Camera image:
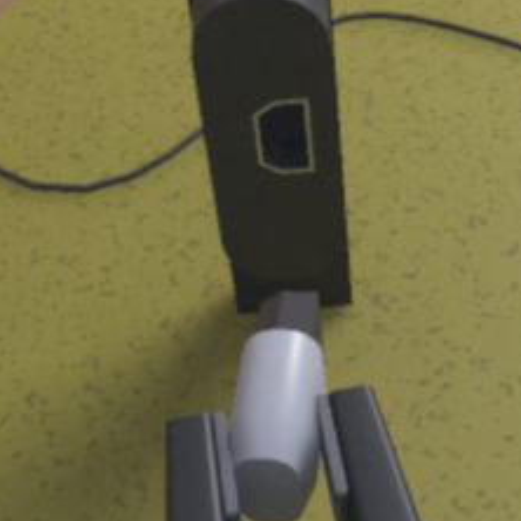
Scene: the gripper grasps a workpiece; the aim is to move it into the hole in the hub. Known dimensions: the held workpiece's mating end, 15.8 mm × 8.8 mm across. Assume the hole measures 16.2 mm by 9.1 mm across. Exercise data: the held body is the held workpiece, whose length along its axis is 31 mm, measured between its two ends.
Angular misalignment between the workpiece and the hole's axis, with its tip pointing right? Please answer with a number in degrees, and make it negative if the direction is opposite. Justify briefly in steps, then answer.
Tip at (293, 326)
30 mm back along its center line: (269, 488)
If it were straight, that would be at (300, 487)
The difference has a component of 31.0 px left
At about 7.38 px/mm, that's 31.0 / 7.38 = 4.2 mm
Its back end leans asin(4.2 / 30) = 8° that way, so its tip points right
Final answer: 8

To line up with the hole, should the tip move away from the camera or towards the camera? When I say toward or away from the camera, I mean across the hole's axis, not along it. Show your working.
Tip at (293, 326), hole at (283, 137)
Gap along the axis ≈ 56.7 mm
Pushed straight in, it lands at (283, 106)
Its miss has a component of 30.9 px towards the camera
Scale that way ≈ 4.2 px/mm
Offset = 30.9 / 4.2 = 7.4 mm
Final answer: away

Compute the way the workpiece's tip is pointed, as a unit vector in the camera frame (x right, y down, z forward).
[0.06, -0.66, 0.75]

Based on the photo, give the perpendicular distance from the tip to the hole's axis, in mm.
7.3
